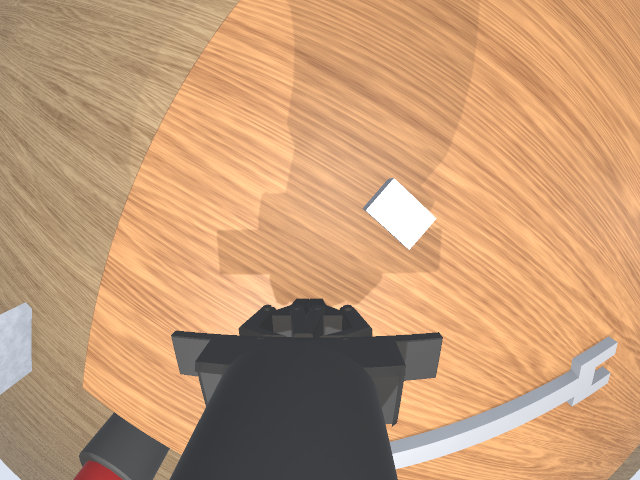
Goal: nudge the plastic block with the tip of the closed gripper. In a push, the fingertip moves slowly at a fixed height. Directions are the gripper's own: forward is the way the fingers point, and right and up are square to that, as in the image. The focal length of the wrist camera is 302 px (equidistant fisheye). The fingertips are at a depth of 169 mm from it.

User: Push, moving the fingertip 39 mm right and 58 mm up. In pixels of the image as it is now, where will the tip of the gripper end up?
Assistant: [380, 210]

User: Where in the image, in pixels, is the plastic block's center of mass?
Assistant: [398, 213]

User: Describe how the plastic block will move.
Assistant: It slides, and turns clockwise by about 45° (seen from above).

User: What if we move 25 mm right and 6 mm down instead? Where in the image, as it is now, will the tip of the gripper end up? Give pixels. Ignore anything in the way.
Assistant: [352, 321]

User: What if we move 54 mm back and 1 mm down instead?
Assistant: [303, 366]

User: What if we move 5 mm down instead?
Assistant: [310, 320]

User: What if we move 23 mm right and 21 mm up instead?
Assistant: [351, 277]
